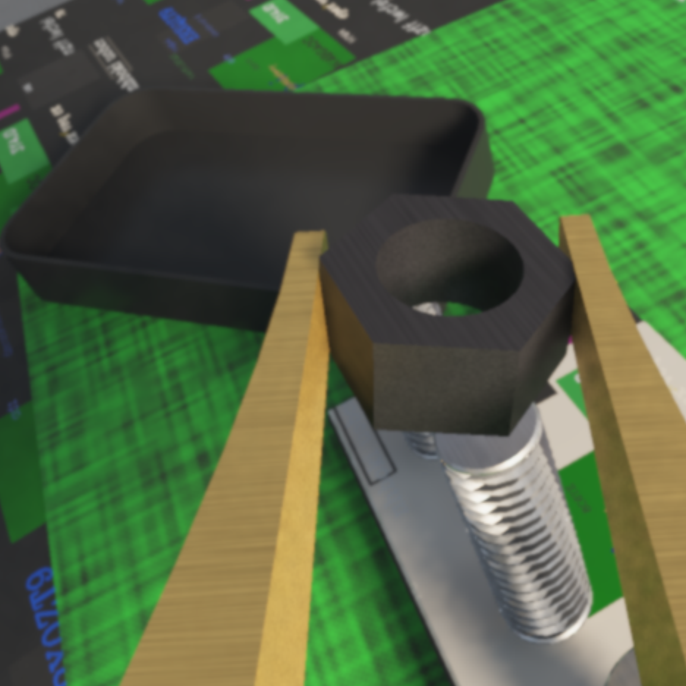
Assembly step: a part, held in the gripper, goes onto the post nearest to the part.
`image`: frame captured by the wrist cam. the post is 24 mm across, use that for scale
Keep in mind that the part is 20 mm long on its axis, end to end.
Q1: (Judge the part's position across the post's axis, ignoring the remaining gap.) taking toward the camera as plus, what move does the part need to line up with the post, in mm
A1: -7.9 mm
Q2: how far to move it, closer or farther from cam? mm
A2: farther, 7.9 mm
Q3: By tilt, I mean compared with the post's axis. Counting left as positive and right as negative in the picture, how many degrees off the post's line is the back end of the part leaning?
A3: -16°
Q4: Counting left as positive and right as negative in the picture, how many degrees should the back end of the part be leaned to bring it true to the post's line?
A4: 16°
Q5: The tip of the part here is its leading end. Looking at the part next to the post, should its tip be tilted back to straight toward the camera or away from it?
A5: Its tip should be tilted back toward the camera.
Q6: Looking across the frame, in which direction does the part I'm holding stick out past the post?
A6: To the left.
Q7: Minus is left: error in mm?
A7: -2.5 mm
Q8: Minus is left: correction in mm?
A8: 2.5 mm
